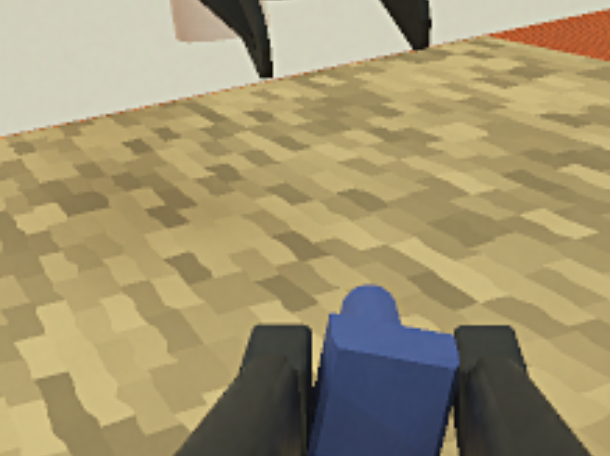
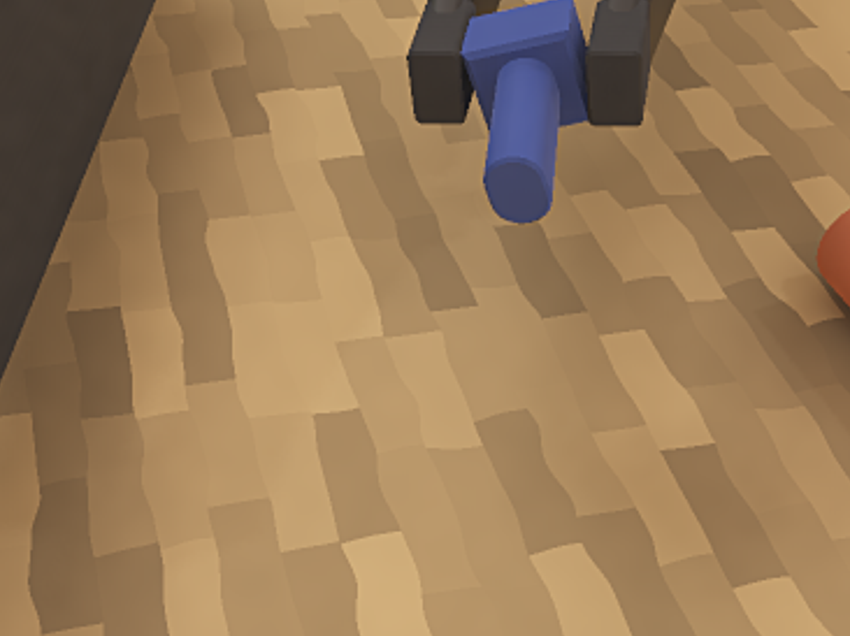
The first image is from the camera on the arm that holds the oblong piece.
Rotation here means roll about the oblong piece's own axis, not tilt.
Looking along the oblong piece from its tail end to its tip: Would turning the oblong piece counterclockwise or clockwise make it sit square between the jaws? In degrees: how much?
counterclockwise, 12 deg
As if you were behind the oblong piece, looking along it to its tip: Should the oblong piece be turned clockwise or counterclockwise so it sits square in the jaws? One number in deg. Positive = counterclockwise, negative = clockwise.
12
